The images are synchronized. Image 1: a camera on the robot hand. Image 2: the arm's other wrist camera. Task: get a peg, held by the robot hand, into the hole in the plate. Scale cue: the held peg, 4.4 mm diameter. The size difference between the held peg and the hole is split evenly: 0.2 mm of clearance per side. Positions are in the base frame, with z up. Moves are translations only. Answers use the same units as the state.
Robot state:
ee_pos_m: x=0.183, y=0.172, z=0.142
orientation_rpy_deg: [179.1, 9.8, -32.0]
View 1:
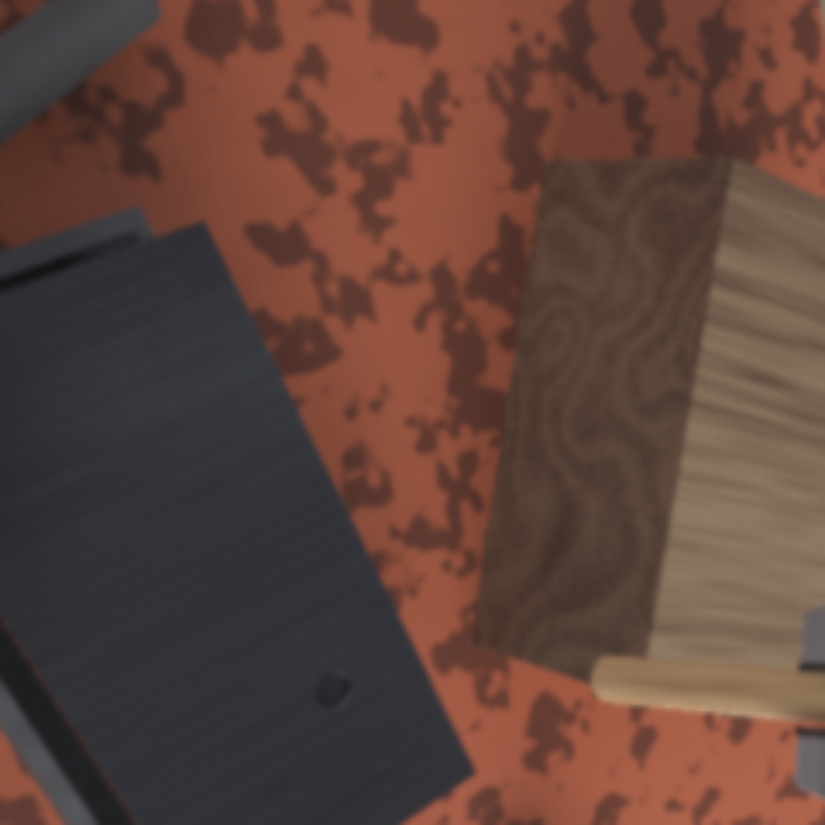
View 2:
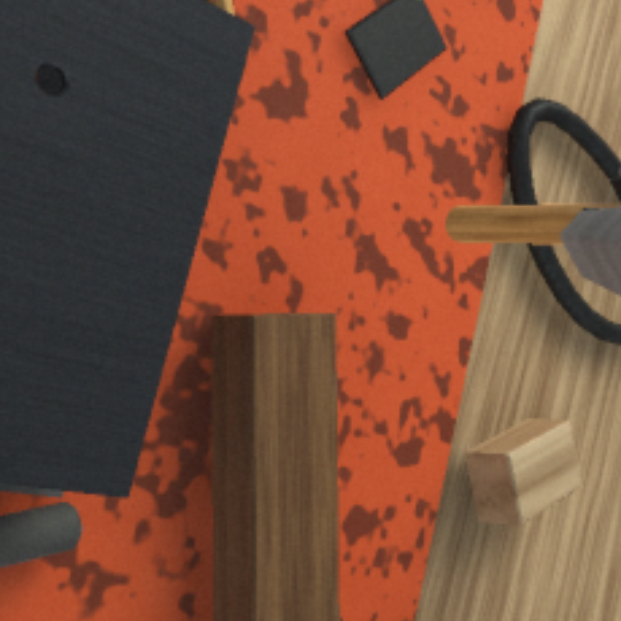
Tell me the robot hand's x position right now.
0.183

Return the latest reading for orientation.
[179.1, 9.8, -32.0]

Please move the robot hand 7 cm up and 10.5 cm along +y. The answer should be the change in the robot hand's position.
x=0.000, y=0.105, z=0.070
